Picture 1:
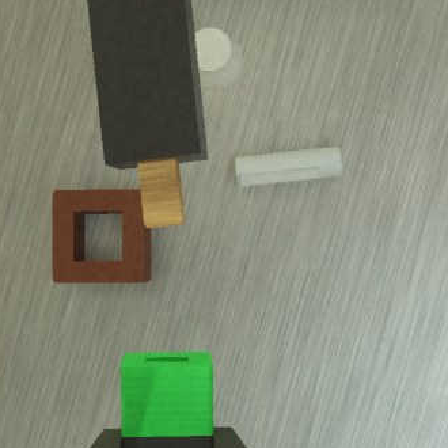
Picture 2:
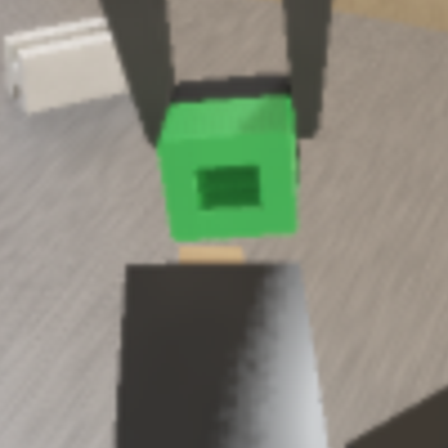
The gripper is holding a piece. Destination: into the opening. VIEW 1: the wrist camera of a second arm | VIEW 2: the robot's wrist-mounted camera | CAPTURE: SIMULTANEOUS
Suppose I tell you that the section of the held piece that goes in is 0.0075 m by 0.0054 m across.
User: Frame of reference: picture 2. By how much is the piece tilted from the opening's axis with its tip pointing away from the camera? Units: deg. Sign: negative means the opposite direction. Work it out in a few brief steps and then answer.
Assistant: Tip at [210, 263]
30 mm back along its center line: [216, 418]
If it were straight, that would be at [187, 411]
The difference has a component of 3.5 px away from the camera
At about 8.05 px/mm, that's 3.5 / 8.05 = 0.4 mm
Its rear end leans asin(0.4 / 30) = 1° that way, so its tip points towards the camera
Final answer: -1
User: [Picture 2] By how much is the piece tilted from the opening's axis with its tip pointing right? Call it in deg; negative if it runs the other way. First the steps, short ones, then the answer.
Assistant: Tip at [210, 263]
30 mm back along its center line: [216, 418]
If it were straight, that would be at [187, 411]
The difference has a component of 29.8 px right
At about 10.13 px/mm, that's 29.8 / 10.13 = 2.9 mm
Its rear end leans asin(2.9 / 30) = 6° that way, so its tip points left
Final answer: -6
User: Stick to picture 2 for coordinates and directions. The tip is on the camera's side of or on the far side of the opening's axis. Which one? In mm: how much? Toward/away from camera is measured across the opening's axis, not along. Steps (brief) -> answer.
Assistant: Picture 2: tip at [210, 263], opening at [228, 188]
Picture 1: tip at [165, 226], opening at [166, 358]
Let g be the gap along the axis, d the offset away from picture 2's camera, and s the offset to the right in picture 2
s ≈ -0.8 mm
In picture 2 it looks 9.2 mm out along the axis: 0.44 g + 0.9 d = 9.2
In picture 1 it looks 26.0 mm out along the axis: 0.99 g + 0.17 d + 0.04 s = 26.0
Solving: g = 26.8 mm, d = -2.9 mm
Final answer: camera's side, 2.9 mm
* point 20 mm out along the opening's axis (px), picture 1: [165, 260]
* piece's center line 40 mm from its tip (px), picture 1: [143, 25]
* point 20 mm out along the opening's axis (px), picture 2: [217, 257]
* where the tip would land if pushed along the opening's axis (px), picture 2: [225, 169]
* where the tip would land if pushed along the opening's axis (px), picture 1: [167, 361]
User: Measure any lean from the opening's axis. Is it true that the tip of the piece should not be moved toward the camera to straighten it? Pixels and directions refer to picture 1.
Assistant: Yes
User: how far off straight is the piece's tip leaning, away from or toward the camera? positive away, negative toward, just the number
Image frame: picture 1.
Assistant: -2°
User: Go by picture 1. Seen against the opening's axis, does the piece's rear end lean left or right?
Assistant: left
